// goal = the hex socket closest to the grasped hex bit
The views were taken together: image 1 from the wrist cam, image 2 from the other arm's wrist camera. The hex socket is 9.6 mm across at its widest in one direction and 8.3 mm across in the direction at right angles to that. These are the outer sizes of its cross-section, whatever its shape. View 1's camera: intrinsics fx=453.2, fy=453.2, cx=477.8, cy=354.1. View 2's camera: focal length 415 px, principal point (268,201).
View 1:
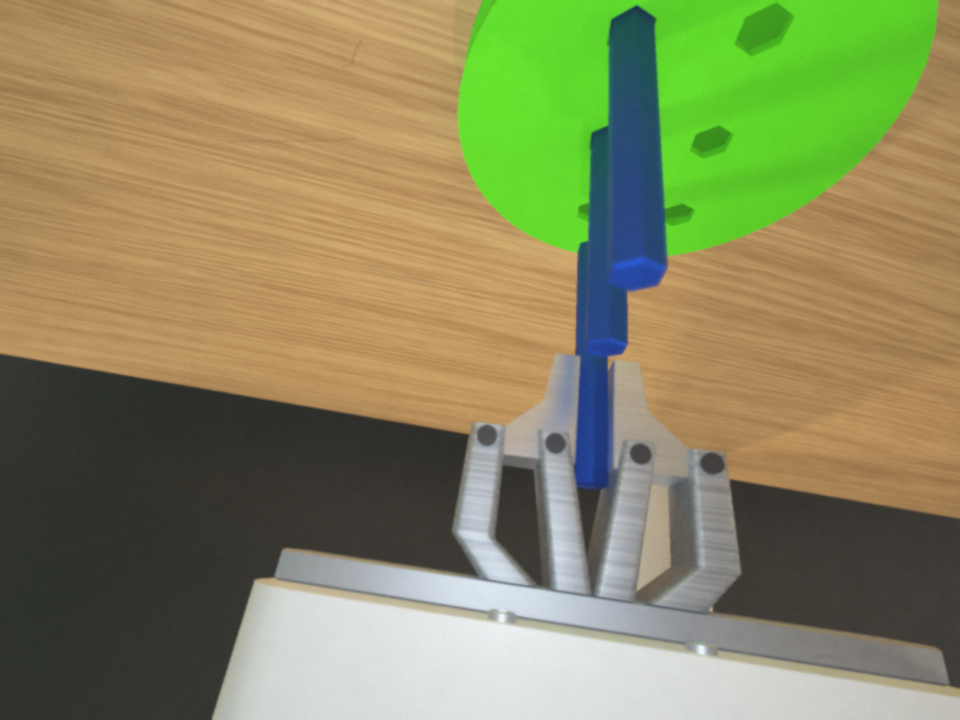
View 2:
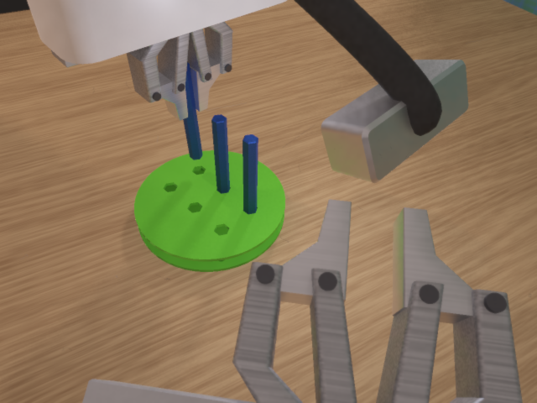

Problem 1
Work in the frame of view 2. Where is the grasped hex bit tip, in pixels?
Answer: (196,156)
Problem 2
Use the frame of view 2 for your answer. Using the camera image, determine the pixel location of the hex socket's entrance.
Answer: (198,170)
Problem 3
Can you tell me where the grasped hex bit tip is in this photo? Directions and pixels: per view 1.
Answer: (592,246)
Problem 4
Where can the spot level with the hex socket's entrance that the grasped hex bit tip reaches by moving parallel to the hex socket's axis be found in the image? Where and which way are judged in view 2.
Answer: (197,169)
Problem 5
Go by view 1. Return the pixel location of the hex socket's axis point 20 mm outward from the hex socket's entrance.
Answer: (590,269)
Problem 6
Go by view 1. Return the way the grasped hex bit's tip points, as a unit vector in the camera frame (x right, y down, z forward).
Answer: [0.10, -0.93, 0.36]
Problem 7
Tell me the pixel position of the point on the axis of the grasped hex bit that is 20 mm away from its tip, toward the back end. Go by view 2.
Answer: (192,132)
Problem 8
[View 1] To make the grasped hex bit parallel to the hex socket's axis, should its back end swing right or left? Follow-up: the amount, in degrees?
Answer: 1° left
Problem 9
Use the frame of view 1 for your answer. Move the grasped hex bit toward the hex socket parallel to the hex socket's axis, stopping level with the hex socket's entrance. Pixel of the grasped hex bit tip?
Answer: (592,213)
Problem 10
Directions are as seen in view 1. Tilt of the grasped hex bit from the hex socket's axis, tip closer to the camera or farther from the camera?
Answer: closer
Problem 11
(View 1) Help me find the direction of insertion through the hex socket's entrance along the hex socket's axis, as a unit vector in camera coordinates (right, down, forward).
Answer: [0.12, -0.91, 0.39]
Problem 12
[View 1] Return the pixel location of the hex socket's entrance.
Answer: (592,212)
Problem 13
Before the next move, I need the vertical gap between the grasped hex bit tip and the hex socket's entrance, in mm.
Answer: 12
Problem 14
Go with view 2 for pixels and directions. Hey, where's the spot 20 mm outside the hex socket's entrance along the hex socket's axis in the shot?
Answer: (196,147)
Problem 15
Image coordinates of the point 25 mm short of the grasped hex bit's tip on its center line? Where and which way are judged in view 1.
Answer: (591,326)
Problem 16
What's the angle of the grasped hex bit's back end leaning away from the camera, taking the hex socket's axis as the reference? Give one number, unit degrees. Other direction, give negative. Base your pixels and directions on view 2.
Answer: 1
